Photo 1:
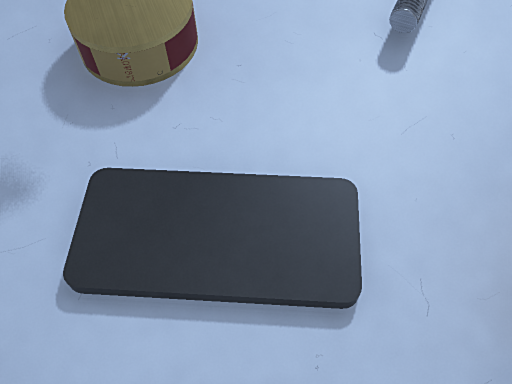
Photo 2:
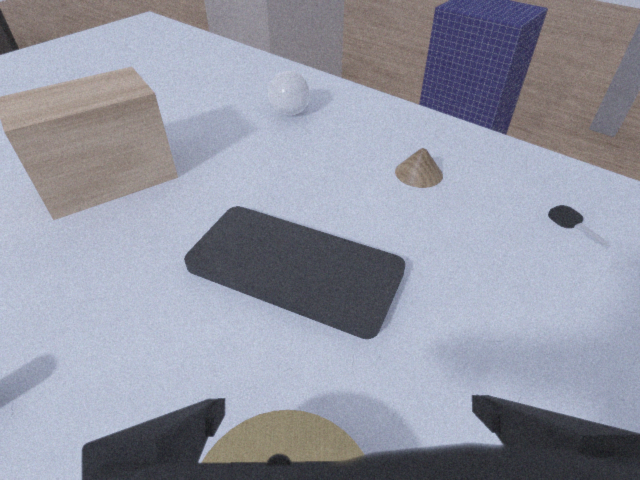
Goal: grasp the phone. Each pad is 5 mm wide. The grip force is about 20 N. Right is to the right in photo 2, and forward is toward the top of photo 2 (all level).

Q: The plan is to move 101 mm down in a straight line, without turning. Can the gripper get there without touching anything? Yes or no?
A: No
